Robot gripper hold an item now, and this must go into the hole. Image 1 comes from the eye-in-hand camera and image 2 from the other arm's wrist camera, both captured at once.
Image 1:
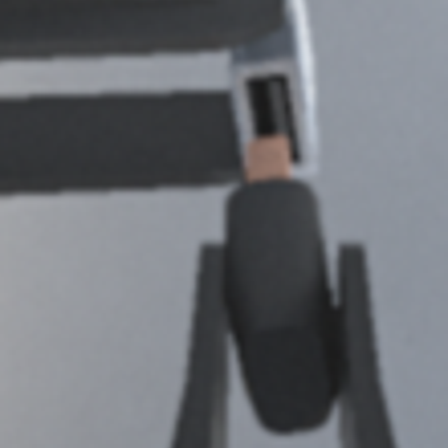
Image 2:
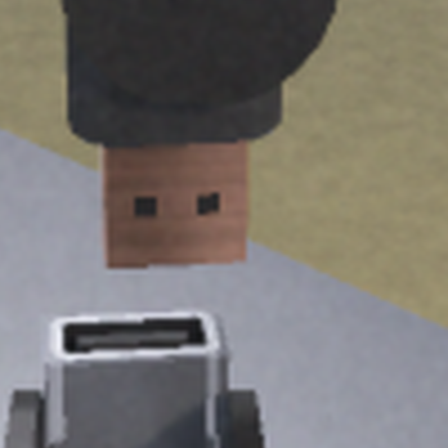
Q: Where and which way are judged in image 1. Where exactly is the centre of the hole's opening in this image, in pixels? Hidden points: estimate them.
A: (273, 121)
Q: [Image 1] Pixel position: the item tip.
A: (273, 183)
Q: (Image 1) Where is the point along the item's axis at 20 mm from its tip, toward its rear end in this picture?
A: (281, 291)
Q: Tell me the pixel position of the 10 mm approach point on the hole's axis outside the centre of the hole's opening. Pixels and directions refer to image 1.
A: (273, 167)
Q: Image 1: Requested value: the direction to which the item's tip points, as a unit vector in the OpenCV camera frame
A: [-0.02, -0.44, 0.90]
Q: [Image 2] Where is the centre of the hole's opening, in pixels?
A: (134, 335)
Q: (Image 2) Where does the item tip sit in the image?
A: (173, 255)
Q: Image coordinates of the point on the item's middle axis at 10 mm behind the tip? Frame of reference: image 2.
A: (173, 146)
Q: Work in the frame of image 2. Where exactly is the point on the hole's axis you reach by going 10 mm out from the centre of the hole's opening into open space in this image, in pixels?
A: (133, 234)
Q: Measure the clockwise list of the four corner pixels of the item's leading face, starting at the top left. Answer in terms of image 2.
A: (101, 247), (238, 240), (247, 263), (105, 271)
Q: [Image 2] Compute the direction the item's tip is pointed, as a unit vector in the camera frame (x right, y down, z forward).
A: [0.01, 0.93, 0.36]
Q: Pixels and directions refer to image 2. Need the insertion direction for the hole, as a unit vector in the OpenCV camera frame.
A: [0.00, 0.92, 0.40]
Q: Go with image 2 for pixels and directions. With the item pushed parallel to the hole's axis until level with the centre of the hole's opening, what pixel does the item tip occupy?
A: (172, 336)
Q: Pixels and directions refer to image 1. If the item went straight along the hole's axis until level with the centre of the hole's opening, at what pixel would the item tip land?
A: (273, 146)
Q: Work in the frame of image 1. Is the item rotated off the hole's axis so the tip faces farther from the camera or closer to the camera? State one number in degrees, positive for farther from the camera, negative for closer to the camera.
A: 1
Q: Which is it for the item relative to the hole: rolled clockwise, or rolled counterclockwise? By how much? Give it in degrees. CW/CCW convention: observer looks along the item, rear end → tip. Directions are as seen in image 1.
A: 1° counterclockwise
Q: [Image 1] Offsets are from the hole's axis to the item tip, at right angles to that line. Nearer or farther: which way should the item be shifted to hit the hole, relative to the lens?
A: Nearer
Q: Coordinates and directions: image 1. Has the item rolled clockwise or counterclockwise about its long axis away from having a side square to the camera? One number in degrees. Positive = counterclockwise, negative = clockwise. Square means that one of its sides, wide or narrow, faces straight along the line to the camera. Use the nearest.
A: 5
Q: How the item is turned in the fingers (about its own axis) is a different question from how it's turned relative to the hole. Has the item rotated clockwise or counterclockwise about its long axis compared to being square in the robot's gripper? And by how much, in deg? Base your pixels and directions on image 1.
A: 8° counterclockwise
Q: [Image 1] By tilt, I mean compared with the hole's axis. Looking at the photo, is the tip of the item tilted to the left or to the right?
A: To the left.
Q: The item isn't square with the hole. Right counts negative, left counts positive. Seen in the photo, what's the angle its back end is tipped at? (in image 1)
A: -2°
